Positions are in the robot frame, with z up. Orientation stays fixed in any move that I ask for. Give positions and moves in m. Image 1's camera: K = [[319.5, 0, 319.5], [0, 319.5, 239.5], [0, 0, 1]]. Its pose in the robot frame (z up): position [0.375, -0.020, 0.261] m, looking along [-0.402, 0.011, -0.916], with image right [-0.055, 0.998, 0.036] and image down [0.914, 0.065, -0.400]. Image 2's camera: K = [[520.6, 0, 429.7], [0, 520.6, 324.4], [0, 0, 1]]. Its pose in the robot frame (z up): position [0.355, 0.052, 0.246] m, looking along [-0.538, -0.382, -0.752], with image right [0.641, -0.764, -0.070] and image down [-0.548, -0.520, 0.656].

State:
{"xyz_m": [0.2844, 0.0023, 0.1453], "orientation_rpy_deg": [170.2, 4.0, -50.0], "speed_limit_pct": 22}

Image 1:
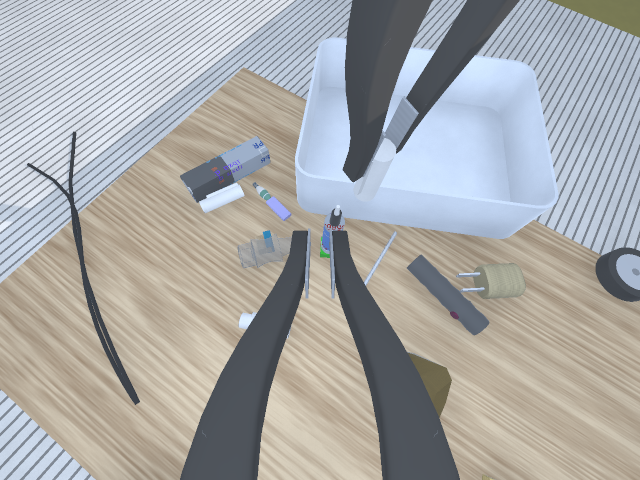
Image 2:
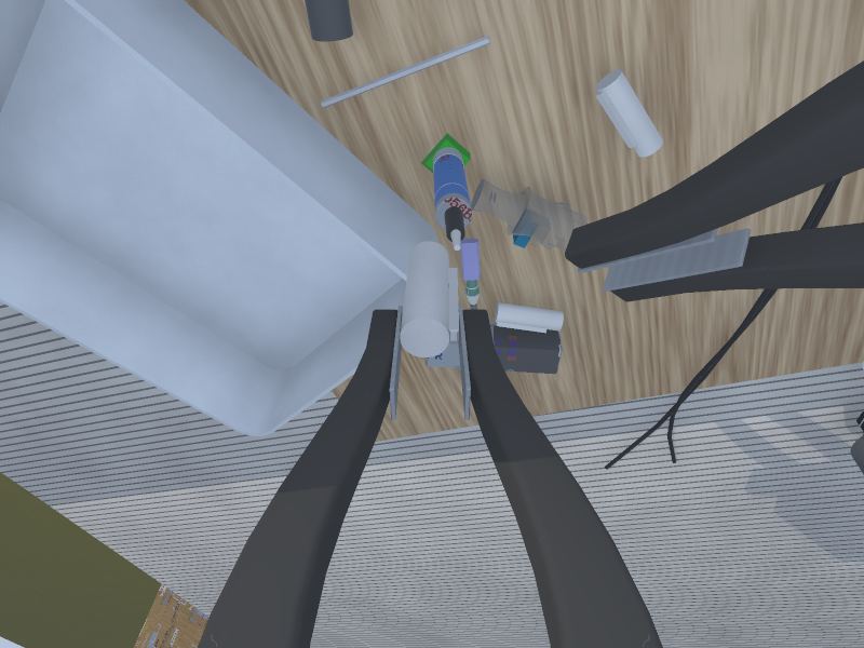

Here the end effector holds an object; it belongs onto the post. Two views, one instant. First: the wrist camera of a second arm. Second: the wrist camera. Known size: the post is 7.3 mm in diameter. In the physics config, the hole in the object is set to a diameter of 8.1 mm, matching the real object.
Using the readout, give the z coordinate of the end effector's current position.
0.1453 m

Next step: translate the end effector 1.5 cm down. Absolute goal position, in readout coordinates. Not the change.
[0.2844, 0.0023, 0.1303]
